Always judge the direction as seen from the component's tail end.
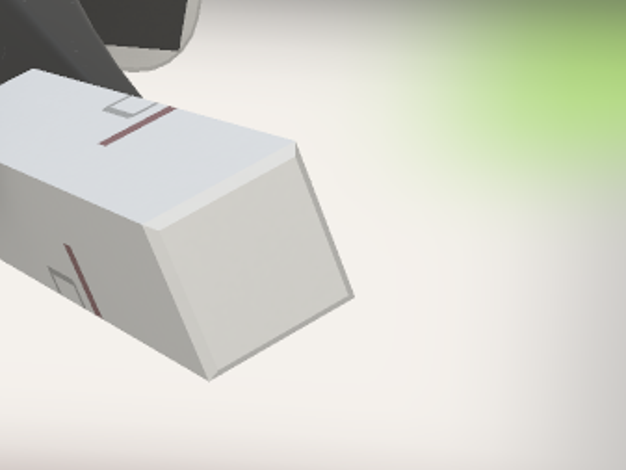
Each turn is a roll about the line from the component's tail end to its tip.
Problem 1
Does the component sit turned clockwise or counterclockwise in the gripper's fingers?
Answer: clockwise
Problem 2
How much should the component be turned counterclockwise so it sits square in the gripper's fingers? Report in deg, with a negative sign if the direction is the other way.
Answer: 29.9
